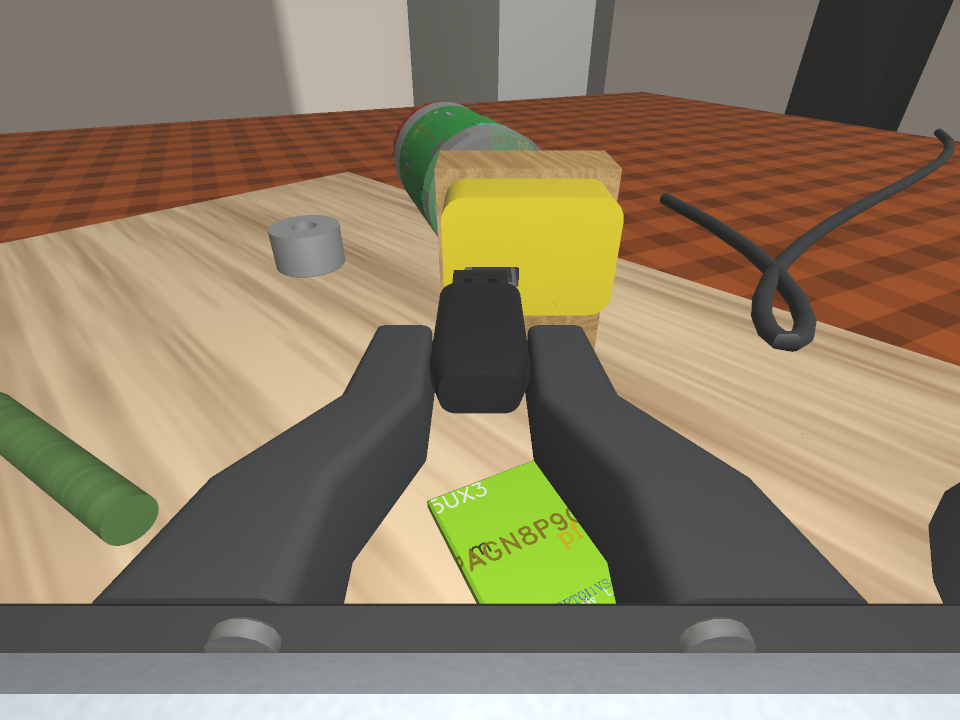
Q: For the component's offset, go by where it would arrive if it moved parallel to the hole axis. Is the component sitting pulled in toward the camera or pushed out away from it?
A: Pulled in toward the camera, 1.7 mm.
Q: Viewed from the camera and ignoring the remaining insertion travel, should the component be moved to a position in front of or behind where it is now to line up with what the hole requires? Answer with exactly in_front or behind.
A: behind
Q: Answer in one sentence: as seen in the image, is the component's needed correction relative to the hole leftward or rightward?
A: Its needed correction is rightward.
